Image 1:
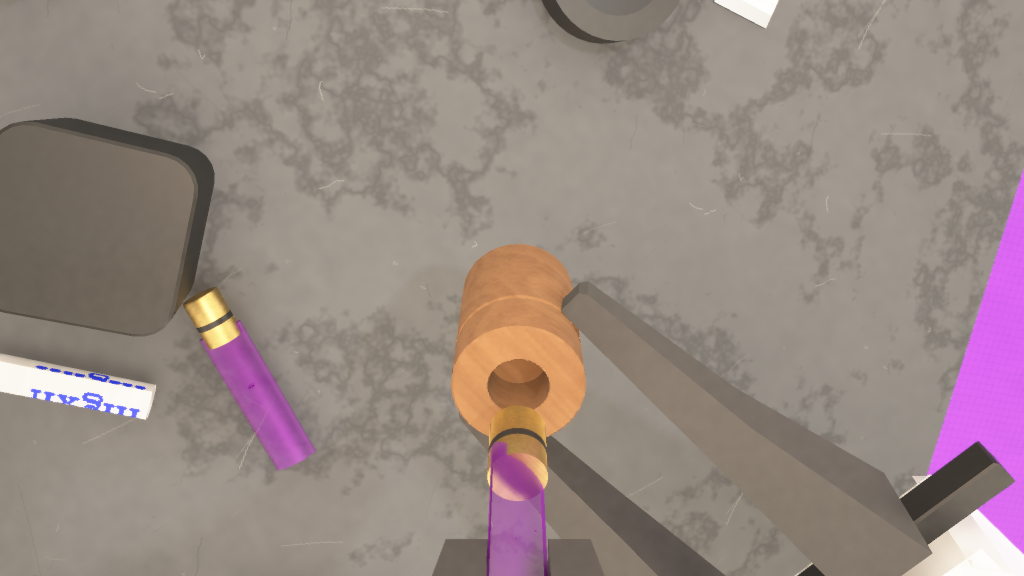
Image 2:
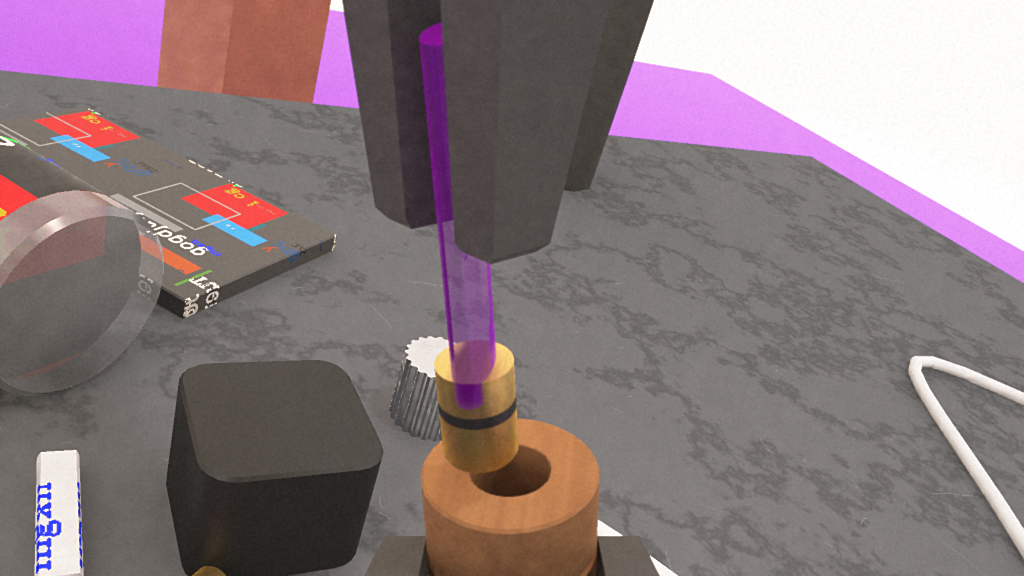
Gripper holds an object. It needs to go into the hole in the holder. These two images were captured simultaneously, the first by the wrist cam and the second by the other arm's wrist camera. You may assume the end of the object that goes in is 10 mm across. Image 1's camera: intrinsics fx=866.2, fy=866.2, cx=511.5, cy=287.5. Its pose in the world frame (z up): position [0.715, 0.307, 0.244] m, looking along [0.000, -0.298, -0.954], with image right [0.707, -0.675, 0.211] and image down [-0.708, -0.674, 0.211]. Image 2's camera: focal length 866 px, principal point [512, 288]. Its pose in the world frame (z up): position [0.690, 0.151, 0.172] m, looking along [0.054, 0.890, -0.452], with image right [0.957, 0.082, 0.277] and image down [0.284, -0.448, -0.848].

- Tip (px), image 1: [517, 427]
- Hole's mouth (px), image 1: [518, 386]
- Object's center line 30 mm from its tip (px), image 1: [518, 547]
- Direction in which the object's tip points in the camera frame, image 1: [0.00, -0.45, 0.89]
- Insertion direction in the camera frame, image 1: [0.00, -0.41, 0.91]
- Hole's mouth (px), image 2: [509, 468]
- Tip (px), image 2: [481, 449]
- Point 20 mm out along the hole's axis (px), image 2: [506, 344]
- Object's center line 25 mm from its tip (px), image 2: [467, 283]
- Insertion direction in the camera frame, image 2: [0.02, 0.89, 0.45]
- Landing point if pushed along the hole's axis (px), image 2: [482, 484]
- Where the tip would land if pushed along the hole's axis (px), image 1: [517, 409]
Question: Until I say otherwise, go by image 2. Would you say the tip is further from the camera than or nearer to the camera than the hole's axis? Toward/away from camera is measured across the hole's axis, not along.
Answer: Nearer
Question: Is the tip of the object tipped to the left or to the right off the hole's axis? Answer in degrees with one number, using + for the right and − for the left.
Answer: 2
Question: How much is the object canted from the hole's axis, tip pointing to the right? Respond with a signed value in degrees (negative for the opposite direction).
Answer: 2
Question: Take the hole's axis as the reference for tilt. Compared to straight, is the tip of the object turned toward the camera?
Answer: No
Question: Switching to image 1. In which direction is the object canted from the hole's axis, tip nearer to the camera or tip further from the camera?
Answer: Nearer
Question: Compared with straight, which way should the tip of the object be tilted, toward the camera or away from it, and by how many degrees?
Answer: Away from the camera, 2°
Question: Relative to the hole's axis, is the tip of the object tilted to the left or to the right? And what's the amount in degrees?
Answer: 0°
